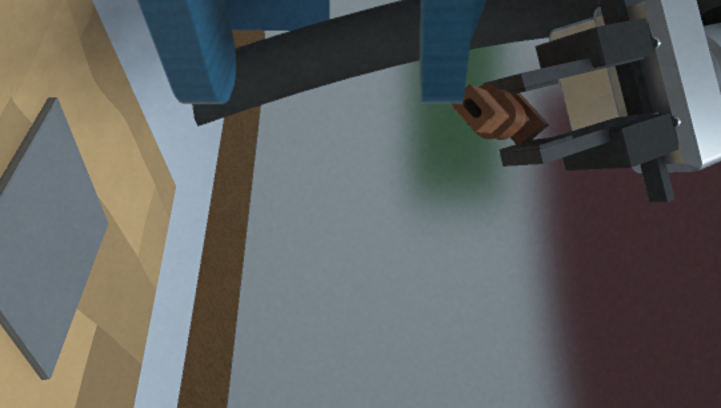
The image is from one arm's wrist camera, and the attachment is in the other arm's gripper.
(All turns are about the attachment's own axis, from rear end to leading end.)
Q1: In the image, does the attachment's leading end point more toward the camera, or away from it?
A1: toward
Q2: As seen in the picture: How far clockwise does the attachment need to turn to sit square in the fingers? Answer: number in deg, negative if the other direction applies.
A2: 29.5
